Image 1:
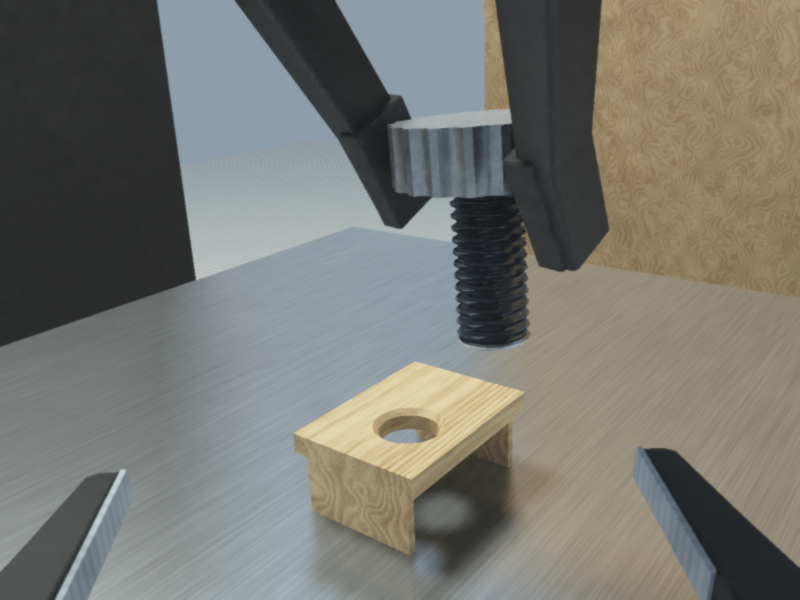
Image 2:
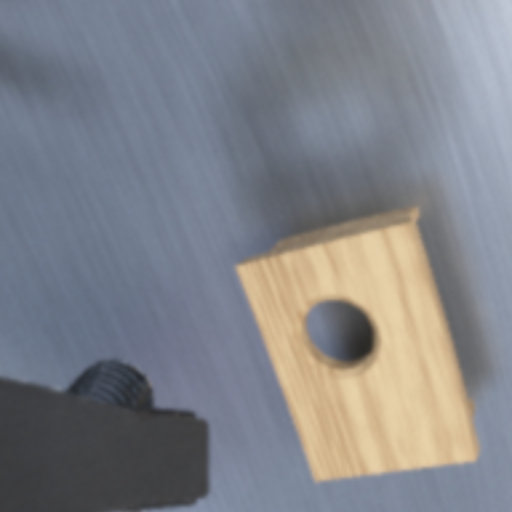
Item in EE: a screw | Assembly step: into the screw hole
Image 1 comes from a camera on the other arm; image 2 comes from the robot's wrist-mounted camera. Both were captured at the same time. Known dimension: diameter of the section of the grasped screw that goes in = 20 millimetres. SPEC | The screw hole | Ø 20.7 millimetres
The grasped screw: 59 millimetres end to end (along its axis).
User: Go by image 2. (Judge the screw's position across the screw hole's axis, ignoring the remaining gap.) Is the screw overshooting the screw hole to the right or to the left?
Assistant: left
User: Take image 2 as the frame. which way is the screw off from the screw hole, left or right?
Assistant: left
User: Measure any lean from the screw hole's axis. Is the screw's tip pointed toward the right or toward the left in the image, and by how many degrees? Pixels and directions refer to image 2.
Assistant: Toward the left, 3°
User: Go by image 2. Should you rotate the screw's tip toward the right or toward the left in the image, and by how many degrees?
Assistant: Toward the right, 3°
